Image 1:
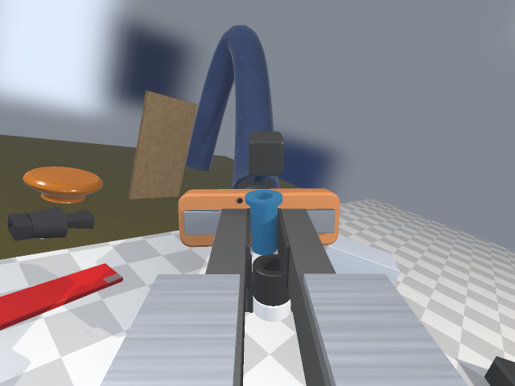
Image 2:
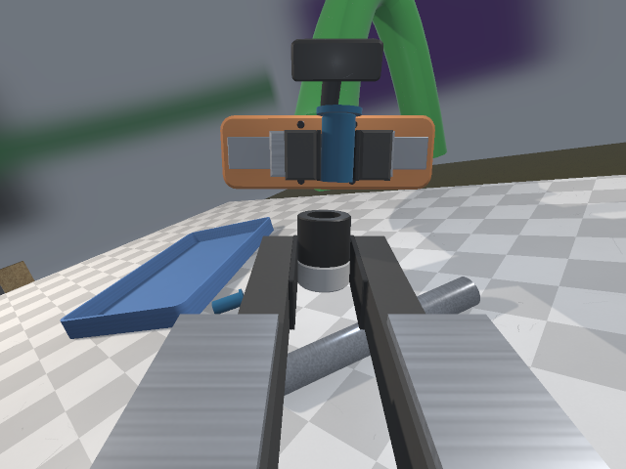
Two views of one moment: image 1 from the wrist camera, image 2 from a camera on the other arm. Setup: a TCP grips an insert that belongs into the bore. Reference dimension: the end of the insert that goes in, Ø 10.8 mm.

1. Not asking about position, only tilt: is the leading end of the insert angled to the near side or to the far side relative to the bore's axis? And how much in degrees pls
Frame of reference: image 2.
3° to the near side
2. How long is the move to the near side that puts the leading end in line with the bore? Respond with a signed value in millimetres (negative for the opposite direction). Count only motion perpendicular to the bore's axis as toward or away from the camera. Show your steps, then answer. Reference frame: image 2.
Image 2: leading end at [336, 181], bore at [324, 214]
Image 1: leading end at [264, 247], bore at [272, 263]
Let g be the gap along the axis, d the offset away from image 2's camera, and s the offset to the right in image 2
s ≈ 3.9 mm
In image 2 it looks 11.2 mm out along the axis: 0.98 g + 0.21 d = 11.2
In image 1 it looks 6.3 mm out along the axis: 0.84 g - 0.54 d - 0.02 s = 6.3
Solving: g = 10.5 mm, d = 4.5 mm
Answer: 4.5
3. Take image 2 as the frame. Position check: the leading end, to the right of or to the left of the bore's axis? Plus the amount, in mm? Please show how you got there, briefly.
Leading end at [336, 181], bore at [324, 214]
Gap along the axis ≈ 10.4 mm
Pushed straight in, it lands at [335, 212]
Its miss has a component of 11.6 px right
Scale that way ≈ 2.99 px/mm
Offset = 11.6 / 2.99 = 3.9 mm
Answer: 3.9 mm right
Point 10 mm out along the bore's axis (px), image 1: [273, 243]
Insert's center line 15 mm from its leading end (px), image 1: [263, 215]
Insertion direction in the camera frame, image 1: [0.00, 0.96, 0.30]
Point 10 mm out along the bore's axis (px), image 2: [324, 184]
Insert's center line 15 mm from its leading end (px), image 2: [338, 134]
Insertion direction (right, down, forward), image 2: [0.00, 0.97, 0.24]
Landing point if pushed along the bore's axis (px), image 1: [263, 269]
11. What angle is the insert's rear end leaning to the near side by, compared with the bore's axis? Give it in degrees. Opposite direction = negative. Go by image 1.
3
